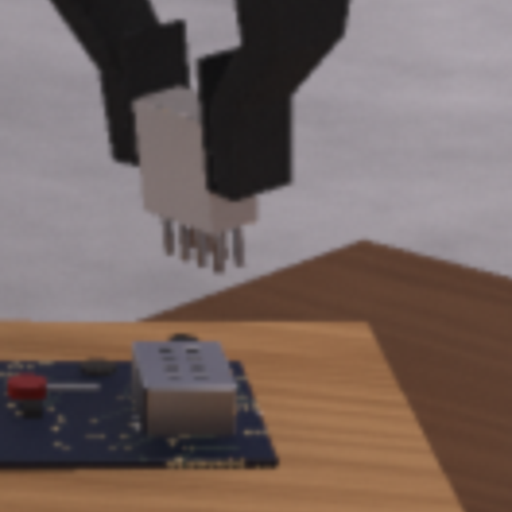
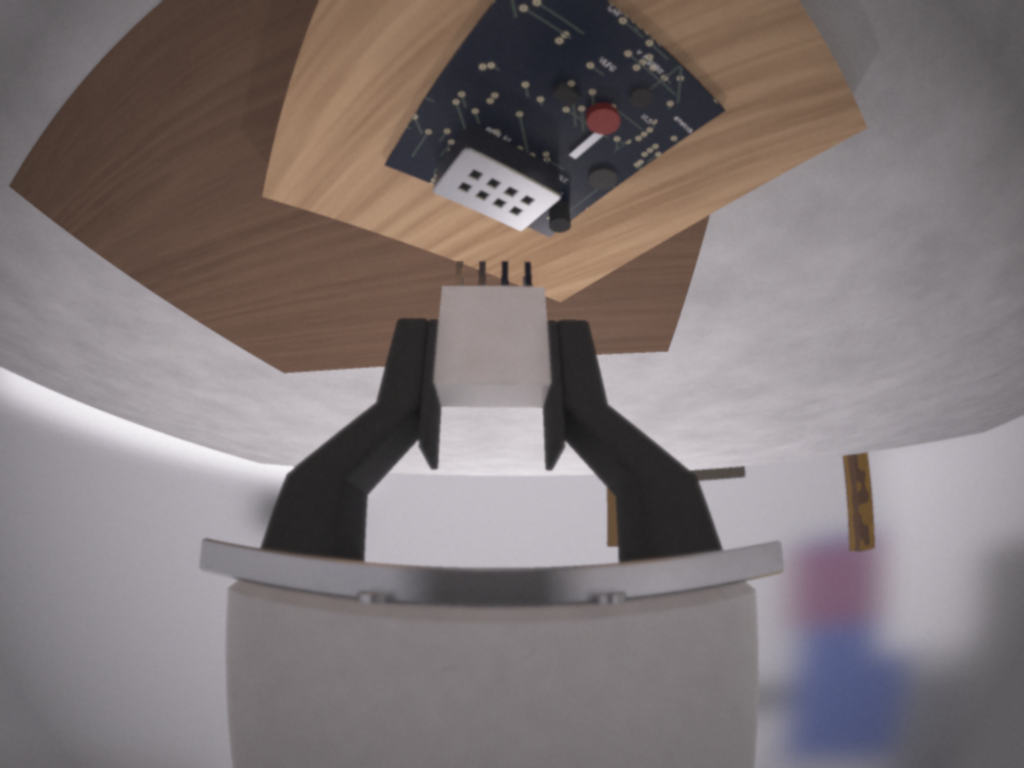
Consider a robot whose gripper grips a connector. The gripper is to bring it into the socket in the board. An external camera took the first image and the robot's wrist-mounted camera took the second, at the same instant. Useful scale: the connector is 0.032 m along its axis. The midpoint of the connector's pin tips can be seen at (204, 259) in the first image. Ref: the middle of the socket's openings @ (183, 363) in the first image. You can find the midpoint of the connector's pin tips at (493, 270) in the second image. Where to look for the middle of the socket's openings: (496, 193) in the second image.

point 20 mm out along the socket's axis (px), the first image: (186, 266)
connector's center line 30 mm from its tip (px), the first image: (192, 112)
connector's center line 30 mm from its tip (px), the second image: (492, 388)
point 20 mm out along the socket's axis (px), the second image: (492, 256)
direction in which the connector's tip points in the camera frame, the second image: [-0.01, -0.89, 0.45]
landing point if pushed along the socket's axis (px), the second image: (497, 206)
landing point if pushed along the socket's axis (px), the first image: (201, 358)
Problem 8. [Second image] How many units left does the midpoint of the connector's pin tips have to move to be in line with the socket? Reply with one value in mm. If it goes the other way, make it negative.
0
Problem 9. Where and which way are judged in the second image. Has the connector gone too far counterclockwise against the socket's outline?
Yes
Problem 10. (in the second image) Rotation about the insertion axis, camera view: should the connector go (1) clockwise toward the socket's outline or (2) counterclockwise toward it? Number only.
1
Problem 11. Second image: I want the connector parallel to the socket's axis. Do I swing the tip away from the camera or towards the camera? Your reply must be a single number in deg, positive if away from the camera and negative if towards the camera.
-7
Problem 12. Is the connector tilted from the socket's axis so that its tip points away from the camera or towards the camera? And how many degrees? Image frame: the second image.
away, 7°
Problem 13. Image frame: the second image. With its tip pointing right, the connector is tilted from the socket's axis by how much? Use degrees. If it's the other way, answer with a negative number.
-2
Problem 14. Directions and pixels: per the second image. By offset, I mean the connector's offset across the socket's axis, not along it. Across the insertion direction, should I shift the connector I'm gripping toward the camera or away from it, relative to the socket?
I should shift it toward the camera.
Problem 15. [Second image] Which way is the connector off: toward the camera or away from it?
Away from the camera, 5 mm.
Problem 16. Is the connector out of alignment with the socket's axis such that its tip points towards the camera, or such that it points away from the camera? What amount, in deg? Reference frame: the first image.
away, 3°
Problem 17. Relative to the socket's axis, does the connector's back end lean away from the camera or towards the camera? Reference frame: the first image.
towards
